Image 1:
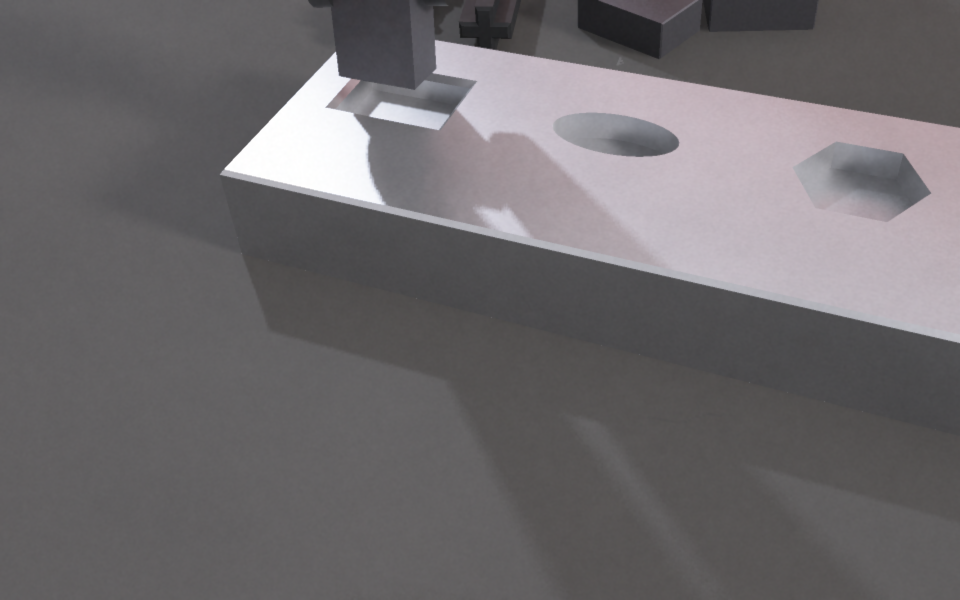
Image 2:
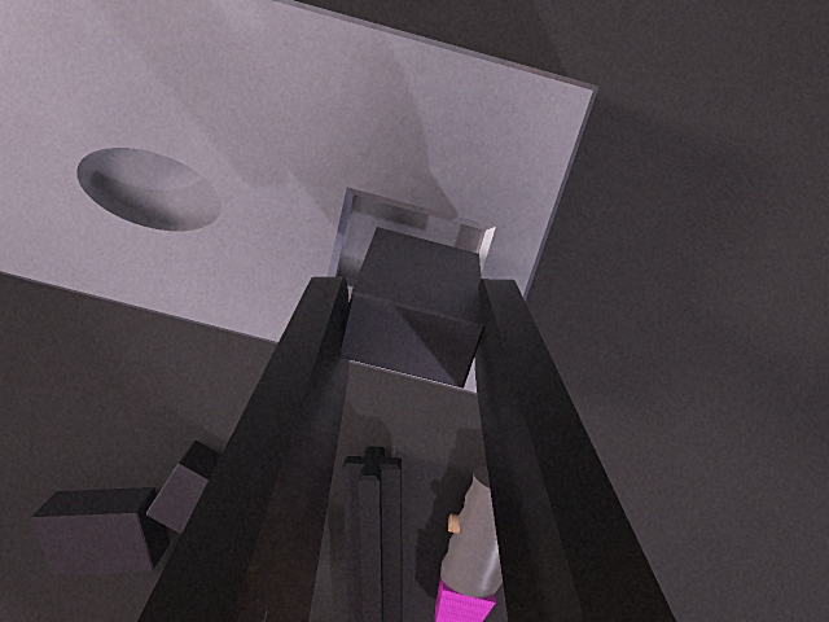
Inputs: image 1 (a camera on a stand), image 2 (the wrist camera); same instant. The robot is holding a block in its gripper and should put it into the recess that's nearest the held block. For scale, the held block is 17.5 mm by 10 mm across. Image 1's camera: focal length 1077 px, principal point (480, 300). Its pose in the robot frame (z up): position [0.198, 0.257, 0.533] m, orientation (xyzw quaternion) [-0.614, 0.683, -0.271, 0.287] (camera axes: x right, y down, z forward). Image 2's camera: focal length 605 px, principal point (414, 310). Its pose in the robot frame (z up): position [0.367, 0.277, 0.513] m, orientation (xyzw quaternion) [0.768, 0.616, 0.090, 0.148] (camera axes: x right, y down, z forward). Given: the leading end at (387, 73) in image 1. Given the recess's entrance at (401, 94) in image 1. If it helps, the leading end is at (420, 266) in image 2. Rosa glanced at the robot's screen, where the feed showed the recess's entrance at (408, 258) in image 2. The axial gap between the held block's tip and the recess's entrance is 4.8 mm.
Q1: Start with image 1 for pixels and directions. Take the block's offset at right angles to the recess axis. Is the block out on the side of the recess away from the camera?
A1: Yes
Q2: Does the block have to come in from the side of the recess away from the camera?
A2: Yes
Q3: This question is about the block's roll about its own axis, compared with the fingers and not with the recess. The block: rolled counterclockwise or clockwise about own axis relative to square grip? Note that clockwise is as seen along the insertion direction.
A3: clockwise
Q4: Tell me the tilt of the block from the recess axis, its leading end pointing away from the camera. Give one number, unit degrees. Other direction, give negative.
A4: -6
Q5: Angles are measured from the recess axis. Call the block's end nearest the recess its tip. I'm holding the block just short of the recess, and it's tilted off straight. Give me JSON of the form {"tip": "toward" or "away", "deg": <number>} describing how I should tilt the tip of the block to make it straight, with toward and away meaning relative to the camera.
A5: {"tip": "away", "deg": 6}
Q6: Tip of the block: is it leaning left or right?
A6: Left.
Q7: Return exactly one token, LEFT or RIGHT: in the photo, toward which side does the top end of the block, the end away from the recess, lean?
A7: RIGHT
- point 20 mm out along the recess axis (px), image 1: (390, 7)
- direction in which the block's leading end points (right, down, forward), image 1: [0.02, 0.79, 0.61]
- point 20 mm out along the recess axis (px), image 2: (400, 293)
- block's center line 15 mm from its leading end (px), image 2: (415, 304)
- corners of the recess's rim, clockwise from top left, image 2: (352, 196), (486, 232), (460, 317), (332, 284)
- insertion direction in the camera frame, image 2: [0.05, -0.34, 0.94]
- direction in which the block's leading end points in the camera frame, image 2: [0.06, -0.43, 0.90]
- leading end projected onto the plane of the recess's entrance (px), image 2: (421, 259)
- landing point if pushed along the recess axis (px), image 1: (390, 93)
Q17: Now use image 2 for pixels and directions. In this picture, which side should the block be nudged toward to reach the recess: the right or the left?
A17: It should be nudged toward the left.
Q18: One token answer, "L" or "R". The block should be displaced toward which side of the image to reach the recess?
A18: L
